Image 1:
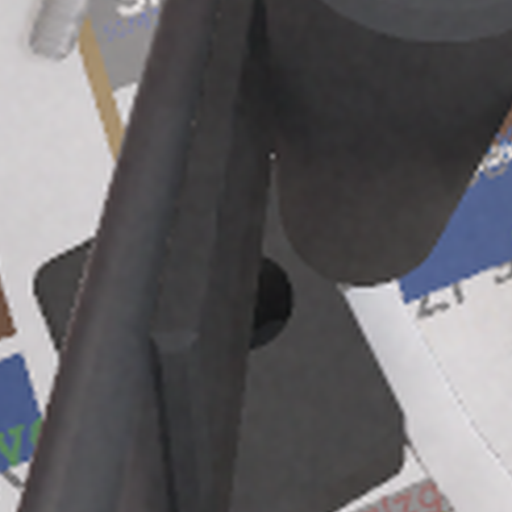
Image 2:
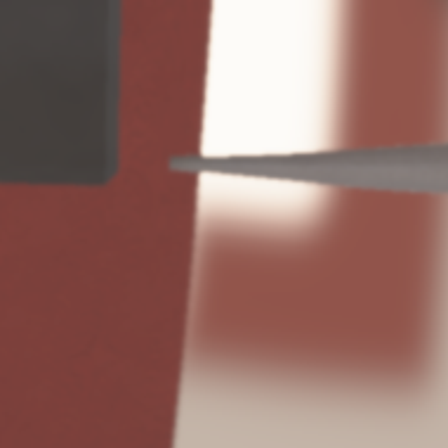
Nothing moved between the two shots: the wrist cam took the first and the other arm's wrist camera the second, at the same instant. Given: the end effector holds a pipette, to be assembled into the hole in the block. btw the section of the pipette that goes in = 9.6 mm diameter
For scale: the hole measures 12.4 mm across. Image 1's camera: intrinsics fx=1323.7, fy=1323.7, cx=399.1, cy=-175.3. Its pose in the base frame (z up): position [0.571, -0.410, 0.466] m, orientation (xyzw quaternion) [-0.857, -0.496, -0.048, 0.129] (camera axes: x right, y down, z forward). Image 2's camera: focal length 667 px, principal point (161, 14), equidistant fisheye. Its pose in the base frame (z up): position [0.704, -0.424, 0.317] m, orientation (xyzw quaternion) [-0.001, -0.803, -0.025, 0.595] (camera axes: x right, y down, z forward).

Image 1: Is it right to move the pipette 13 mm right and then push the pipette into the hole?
No. That move goes the wrong way. Tilt the pipette's tail end 4° left and 3° up in the image, pivoting on its tip. Shift the pipette 13 mm left. Then guide it straight in.
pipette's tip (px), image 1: (344, 284)
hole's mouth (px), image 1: (246, 300)
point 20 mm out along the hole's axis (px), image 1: (230, 270)
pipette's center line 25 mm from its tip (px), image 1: (351, 252)
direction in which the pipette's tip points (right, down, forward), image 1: [-0.07, 0.45, 0.89]
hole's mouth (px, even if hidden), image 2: (113, 79)
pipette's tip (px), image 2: (169, 162)
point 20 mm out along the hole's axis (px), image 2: (239, 80)
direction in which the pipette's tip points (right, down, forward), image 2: [-1.00, -0.06, -0.03]
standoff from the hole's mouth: 8 mm
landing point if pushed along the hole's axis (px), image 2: (113, 162)
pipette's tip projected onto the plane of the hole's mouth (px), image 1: (346, 296)
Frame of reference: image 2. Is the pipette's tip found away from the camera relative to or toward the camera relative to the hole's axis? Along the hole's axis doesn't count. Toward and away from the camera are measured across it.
toward
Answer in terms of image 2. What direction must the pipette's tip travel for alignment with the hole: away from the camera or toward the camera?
away
